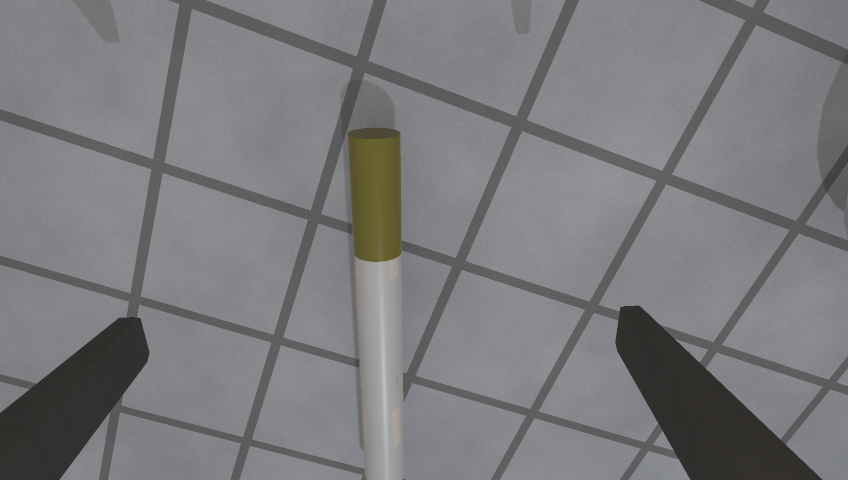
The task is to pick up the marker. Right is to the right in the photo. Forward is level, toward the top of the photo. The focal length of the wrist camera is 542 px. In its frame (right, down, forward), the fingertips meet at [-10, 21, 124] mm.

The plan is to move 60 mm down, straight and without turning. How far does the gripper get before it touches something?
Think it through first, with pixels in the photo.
Path of the gripper's tip: [381, 330] to [392, 229]
Height above the table: 69 mm to 8 mm
Nothing is in the way.
Answer: All the way
